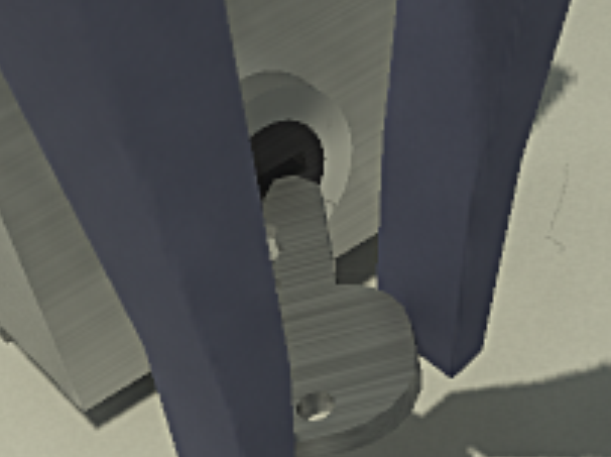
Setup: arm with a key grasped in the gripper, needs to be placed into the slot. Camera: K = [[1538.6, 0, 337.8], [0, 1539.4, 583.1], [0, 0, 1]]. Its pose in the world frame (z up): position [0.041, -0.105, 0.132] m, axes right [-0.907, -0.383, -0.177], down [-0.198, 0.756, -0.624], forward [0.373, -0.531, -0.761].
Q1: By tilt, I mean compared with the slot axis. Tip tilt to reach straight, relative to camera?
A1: 16° toward the camera.

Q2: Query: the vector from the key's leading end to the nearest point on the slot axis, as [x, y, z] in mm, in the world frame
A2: [0.0, 0.0, 0.0]

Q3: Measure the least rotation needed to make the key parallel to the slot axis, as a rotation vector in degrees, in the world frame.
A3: [1, 1, 30]

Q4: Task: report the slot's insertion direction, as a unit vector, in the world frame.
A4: [0.85, -0.52, 0.00]

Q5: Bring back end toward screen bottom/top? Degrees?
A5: Toward screen top, 25°

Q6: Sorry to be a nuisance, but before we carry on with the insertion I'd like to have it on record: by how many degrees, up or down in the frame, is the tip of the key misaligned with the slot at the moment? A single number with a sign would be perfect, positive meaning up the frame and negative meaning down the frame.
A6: +25°

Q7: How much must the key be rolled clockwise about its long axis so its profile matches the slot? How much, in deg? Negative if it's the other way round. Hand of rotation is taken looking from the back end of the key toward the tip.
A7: +3

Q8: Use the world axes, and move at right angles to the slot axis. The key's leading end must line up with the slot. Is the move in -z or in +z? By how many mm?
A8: 0.0 mm
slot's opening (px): (276, 176)
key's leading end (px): (286, 184)
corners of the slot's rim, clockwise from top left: (244, 184), (302, 150), (307, 169), (249, 203)
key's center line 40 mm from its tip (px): (320, 422)
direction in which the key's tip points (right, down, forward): [-0.11, -0.77, 0.63]
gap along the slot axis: 2.2 mm
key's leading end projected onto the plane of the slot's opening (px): (275, 177)
